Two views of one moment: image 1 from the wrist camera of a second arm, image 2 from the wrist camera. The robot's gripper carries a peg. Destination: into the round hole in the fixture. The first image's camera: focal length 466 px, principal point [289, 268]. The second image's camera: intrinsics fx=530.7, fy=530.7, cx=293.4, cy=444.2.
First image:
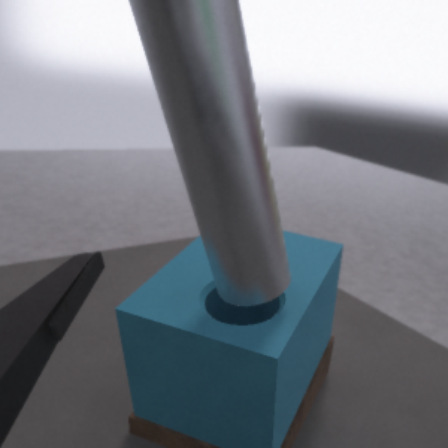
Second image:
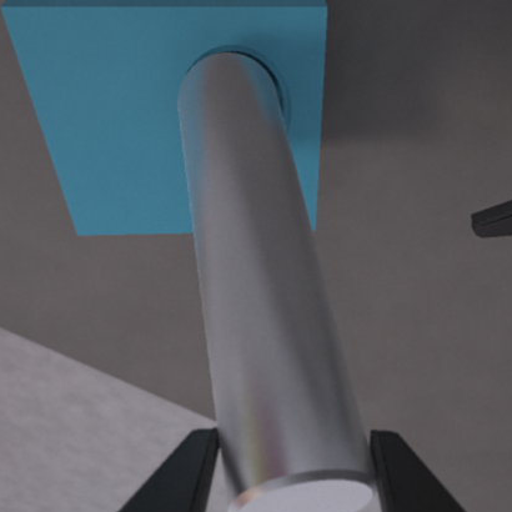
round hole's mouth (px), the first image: [242, 297]
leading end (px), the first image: [255, 284]
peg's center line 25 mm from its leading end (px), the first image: [240, 226]
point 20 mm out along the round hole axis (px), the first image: [243, 252]
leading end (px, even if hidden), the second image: [228, 104]
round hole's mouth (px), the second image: [236, 111]
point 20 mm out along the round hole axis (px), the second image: [236, 143]
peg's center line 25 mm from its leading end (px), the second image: [239, 163]
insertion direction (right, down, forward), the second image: [-0.07, -0.80, 0.60]
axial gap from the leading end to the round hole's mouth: 5.9 mm
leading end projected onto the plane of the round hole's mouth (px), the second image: [228, 96]
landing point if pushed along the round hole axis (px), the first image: [254, 297]

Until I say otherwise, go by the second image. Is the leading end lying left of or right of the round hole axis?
left

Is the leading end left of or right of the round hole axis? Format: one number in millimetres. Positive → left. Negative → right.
2.3

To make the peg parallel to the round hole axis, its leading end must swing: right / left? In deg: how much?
7° right

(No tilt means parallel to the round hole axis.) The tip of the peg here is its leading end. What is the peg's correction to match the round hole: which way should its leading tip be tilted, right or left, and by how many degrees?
Right, 7 degrees

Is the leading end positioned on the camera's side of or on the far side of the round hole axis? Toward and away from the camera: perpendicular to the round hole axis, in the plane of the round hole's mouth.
camera's side

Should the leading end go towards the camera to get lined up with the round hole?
no

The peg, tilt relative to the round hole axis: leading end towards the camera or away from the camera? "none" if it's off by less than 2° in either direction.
towards

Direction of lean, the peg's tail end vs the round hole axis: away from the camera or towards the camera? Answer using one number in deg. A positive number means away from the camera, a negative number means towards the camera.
10

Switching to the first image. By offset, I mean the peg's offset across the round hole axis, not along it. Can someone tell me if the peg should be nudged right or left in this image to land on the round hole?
It should be nudged left.

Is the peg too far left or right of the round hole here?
right

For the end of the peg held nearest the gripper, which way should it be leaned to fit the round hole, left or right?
right

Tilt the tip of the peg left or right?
Left
